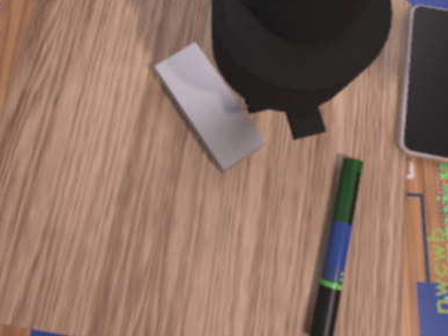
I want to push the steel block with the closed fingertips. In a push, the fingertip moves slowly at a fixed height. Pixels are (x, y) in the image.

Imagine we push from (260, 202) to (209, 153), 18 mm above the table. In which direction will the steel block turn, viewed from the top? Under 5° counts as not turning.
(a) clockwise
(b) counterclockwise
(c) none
a
